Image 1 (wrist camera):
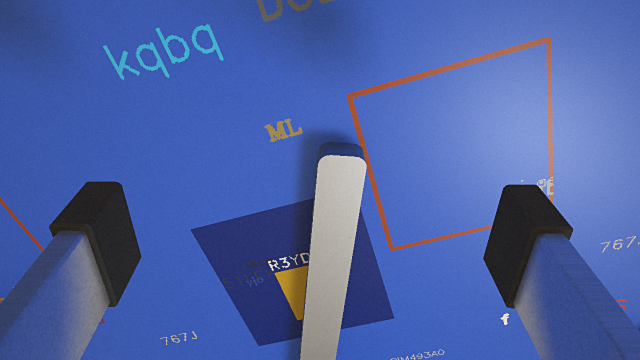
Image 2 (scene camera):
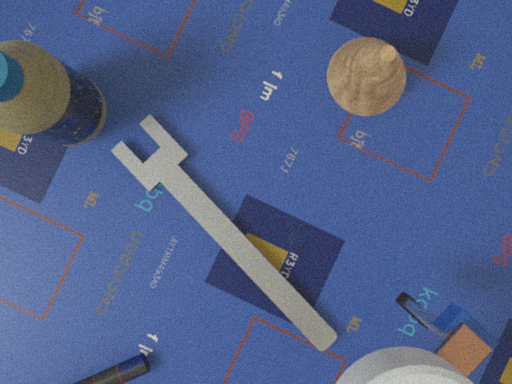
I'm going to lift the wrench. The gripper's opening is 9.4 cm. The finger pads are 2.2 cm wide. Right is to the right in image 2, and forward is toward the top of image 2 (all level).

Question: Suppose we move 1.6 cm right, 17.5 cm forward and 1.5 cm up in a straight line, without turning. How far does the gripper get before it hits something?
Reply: All the way
